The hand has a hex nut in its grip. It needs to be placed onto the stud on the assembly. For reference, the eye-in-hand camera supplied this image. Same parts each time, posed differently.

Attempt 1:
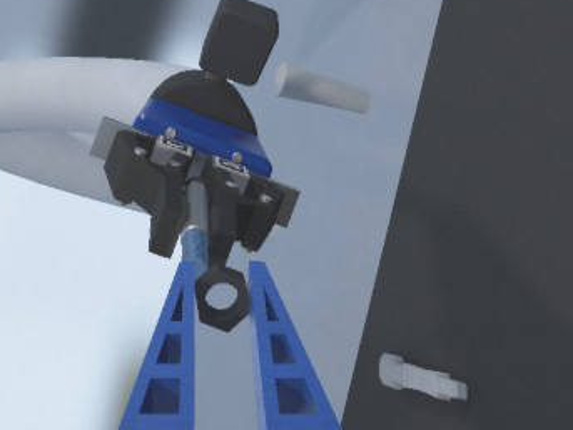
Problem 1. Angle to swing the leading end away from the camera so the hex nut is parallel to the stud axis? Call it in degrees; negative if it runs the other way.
-7.3
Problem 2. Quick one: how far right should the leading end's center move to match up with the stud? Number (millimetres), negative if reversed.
-6.9
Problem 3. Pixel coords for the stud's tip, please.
[194, 272]
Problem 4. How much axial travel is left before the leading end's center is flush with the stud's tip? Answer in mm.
10.9 mm

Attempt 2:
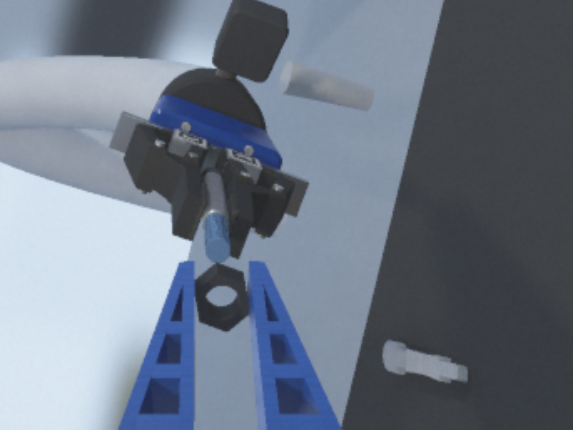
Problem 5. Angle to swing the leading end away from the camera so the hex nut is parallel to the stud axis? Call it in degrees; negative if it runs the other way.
0.0
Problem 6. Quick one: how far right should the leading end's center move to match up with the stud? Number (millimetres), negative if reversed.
0.0
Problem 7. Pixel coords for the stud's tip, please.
[218, 250]
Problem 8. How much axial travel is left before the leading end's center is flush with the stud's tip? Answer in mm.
24.0 mm

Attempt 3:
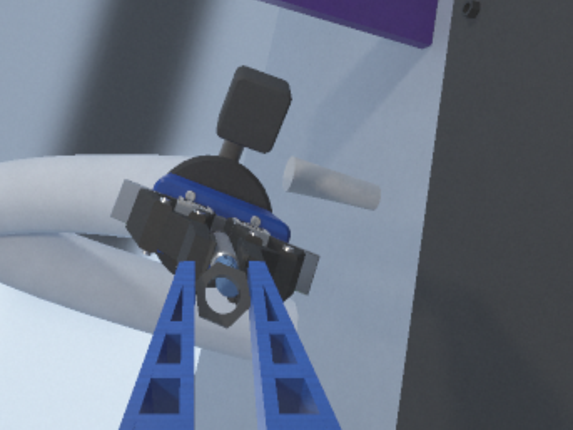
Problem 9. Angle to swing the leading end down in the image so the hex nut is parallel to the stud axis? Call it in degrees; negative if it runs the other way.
-17.7
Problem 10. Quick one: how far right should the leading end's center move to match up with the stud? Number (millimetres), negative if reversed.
3.2
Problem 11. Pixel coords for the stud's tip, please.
[229, 283]
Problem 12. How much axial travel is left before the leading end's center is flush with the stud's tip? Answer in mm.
Unclear when looking along the axis: about 3 to 22 mm. A look from the side would settle it.
